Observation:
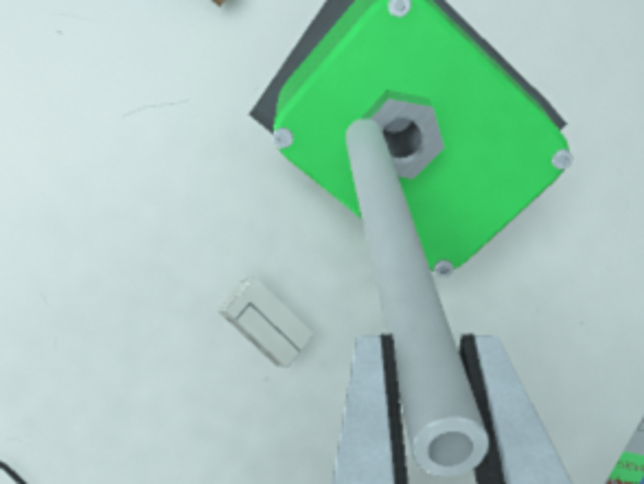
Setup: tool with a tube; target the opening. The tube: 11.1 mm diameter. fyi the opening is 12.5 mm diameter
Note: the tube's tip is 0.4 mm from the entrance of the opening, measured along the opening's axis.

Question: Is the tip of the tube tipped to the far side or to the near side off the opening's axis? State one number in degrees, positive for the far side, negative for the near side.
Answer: 1
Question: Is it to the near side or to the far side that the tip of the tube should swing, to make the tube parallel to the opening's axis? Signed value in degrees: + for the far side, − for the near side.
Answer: -1
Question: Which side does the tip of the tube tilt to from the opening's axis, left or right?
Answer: left
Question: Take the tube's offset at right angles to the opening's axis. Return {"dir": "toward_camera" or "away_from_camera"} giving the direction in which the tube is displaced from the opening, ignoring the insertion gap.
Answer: {"dir": "toward_camera"}
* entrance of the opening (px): (401, 140)
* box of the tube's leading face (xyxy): [345, 118, 382, 154]
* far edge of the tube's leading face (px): (367, 154)
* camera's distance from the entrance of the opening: 23.9 cm
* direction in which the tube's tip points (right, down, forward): [-0.04, -0.49, 0.87]
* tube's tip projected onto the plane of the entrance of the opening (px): (364, 136)
